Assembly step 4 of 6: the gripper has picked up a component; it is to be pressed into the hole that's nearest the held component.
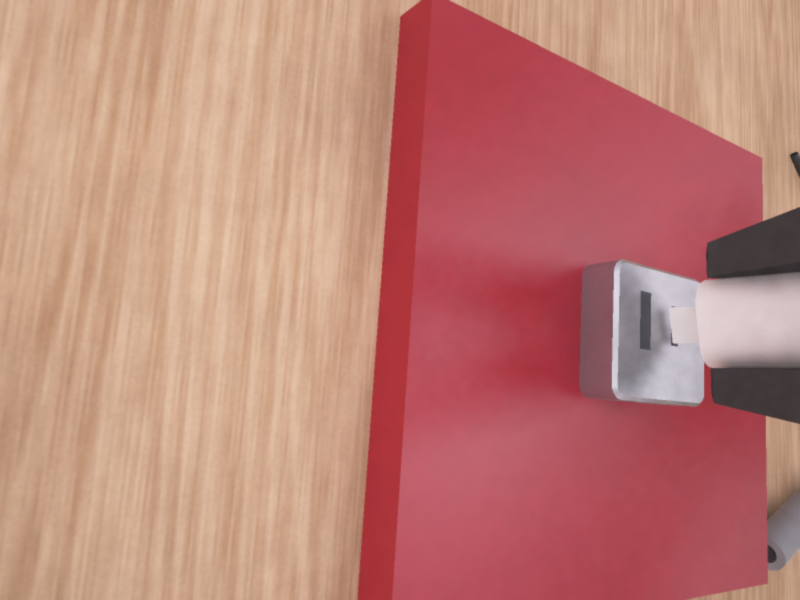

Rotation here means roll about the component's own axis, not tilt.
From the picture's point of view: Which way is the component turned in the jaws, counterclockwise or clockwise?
Counterclockwise
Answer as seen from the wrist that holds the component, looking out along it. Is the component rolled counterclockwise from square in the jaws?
Yes
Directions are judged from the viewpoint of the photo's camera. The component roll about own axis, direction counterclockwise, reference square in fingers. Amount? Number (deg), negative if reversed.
9
